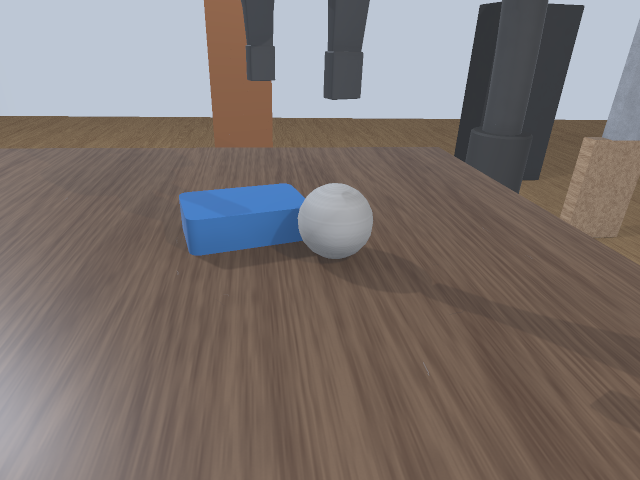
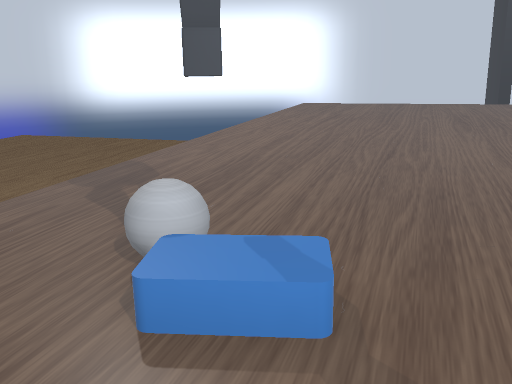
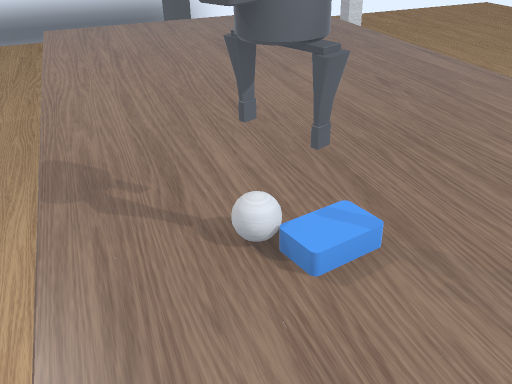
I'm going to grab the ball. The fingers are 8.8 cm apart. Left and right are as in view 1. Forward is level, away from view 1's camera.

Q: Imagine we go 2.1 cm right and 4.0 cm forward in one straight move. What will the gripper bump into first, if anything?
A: Nothing
